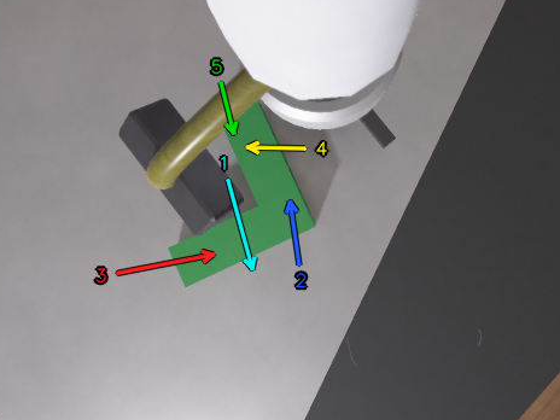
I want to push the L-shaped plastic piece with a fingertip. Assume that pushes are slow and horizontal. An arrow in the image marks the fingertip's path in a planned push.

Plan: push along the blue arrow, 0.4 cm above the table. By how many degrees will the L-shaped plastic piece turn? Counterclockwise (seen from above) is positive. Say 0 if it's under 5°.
27
